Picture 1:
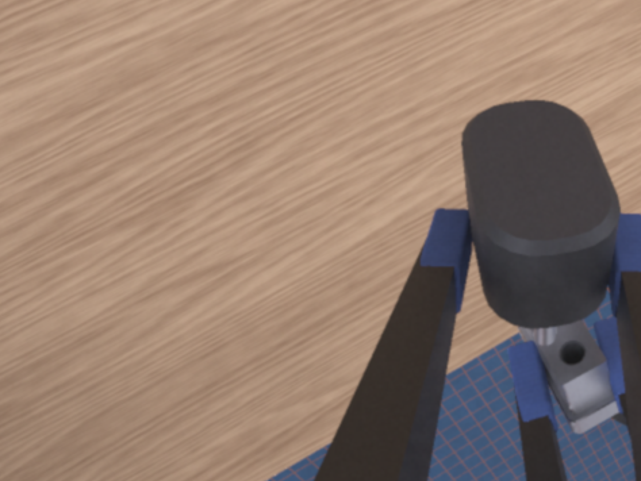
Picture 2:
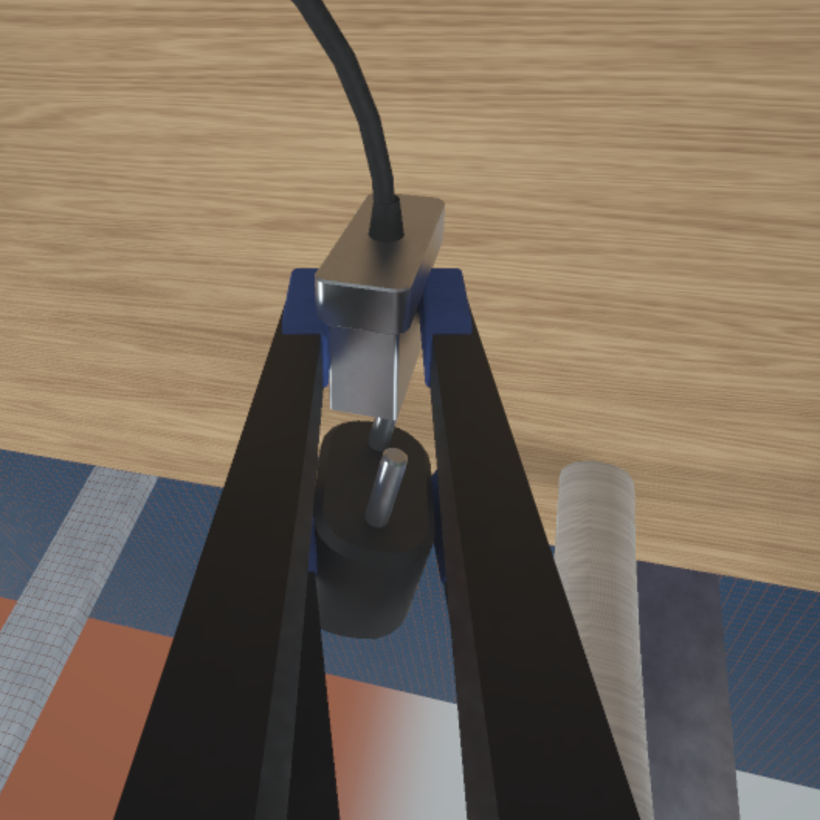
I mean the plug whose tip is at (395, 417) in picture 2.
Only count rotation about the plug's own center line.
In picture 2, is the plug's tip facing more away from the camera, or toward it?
Toward
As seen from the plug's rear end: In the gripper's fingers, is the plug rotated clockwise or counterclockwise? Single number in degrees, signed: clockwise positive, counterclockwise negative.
-14
